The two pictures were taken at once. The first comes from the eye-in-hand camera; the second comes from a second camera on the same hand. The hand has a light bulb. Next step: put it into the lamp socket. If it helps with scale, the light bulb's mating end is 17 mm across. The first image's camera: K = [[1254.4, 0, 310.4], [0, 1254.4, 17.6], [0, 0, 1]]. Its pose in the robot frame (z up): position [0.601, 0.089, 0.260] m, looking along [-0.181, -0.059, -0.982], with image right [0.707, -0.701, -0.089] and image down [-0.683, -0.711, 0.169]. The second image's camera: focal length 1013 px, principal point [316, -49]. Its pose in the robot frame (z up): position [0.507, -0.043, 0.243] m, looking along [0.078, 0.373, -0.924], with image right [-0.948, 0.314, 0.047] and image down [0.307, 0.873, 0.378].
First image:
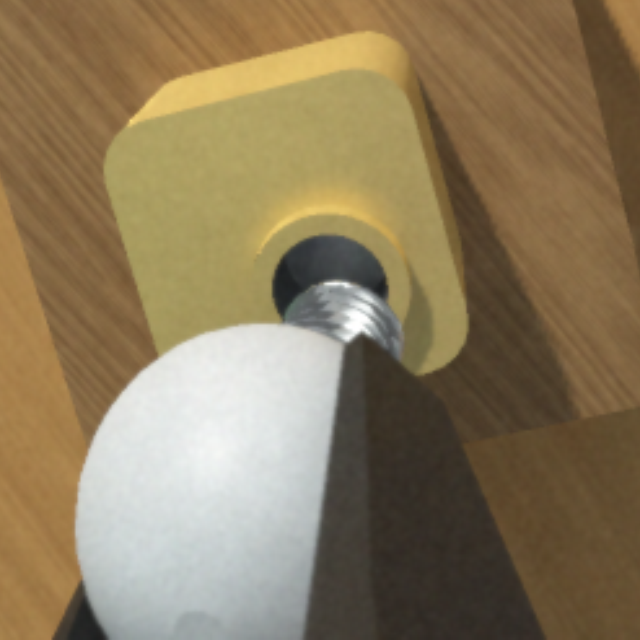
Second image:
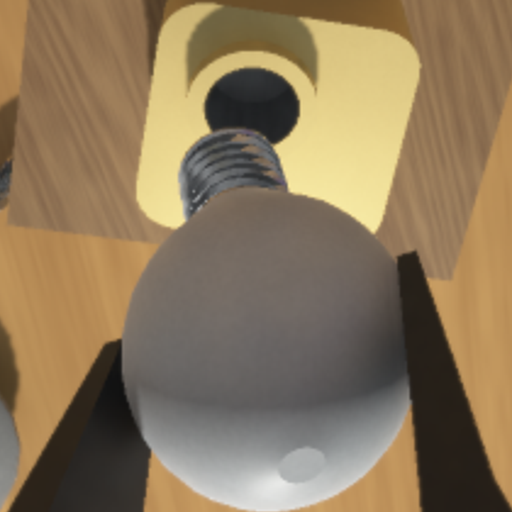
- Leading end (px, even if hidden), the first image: [344, 336]
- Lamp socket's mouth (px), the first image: [329, 290]
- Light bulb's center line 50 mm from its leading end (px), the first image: [228, 579]
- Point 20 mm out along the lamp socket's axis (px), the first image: [318, 347]
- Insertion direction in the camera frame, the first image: [0.09, -0.17, 0.98]
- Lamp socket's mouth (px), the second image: [252, 109]
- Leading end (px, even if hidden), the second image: [228, 168]
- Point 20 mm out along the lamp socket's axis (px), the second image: [250, 173]
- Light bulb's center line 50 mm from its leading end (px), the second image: [288, 409]
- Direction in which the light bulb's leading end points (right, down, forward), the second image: [-0.22, -0.38, 0.90]
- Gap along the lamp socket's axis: 19.0 mm
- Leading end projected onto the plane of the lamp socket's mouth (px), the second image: [232, 108]
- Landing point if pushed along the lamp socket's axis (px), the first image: [352, 283]

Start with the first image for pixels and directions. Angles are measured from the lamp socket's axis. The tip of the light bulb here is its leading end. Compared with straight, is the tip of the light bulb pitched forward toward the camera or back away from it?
The tip is pitched forward toward the camera.

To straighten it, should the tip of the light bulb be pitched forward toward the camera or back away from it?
The tip should be pitched back away from the camera.
